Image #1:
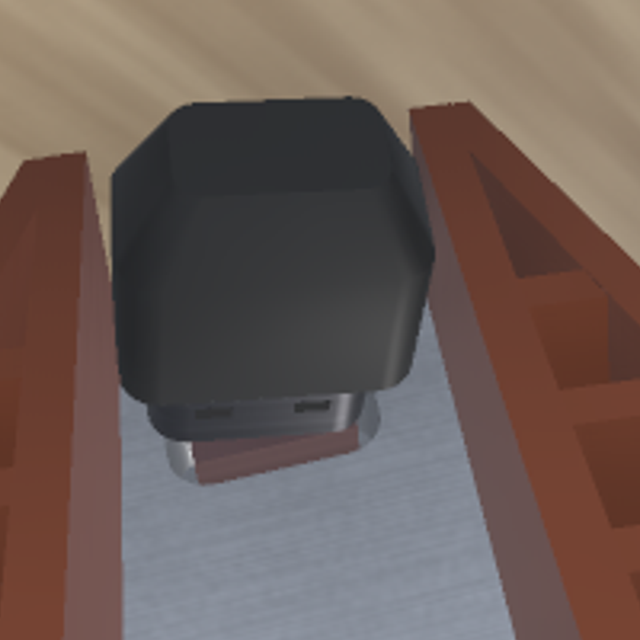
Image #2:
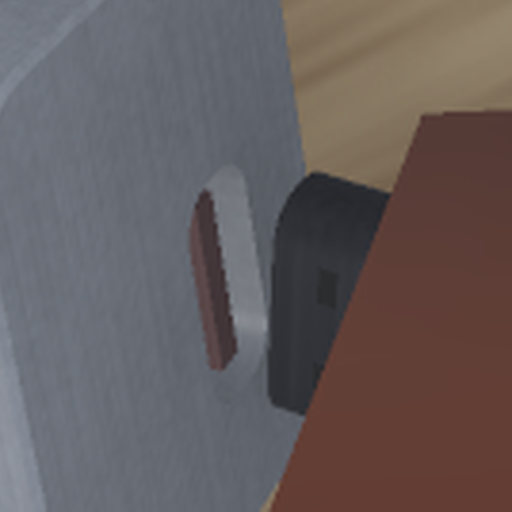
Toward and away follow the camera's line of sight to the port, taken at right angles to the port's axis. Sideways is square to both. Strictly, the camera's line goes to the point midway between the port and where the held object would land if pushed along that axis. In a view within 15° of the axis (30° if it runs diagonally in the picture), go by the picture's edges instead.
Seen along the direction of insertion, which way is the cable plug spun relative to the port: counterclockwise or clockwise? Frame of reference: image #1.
It's spun clockwise.
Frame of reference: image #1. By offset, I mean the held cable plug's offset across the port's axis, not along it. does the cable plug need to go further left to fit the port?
no
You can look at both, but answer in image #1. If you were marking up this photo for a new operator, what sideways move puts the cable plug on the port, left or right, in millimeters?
Right, 1 mm
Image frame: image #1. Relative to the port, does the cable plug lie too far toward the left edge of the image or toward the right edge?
It lies too far toward the left edge.
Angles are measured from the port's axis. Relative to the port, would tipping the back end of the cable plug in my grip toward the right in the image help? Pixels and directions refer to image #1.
No
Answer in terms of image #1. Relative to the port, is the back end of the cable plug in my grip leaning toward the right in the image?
Yes
